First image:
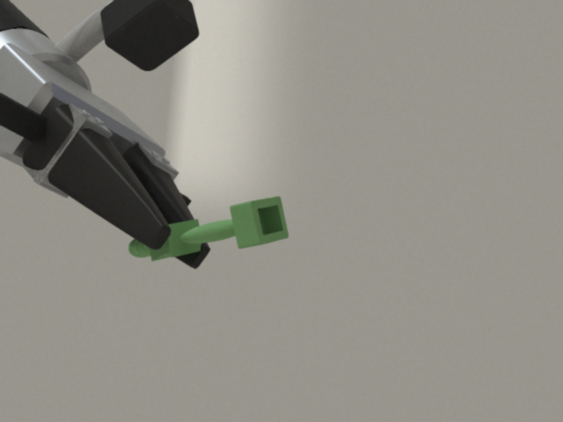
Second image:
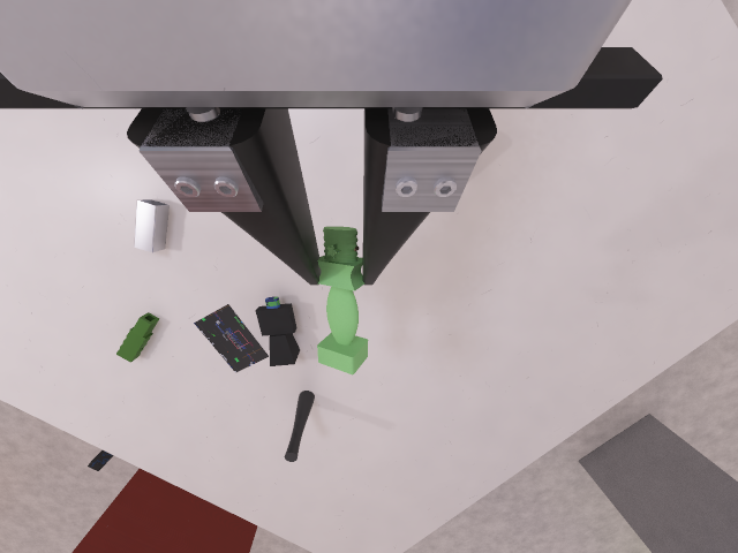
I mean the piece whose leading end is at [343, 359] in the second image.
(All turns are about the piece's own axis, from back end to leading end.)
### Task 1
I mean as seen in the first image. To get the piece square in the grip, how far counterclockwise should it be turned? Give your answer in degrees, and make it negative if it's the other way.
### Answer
-27.2

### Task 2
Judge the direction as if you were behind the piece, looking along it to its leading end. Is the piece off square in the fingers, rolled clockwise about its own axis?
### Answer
Yes

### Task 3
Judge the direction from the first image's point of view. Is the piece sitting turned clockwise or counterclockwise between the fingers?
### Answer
Counterclockwise
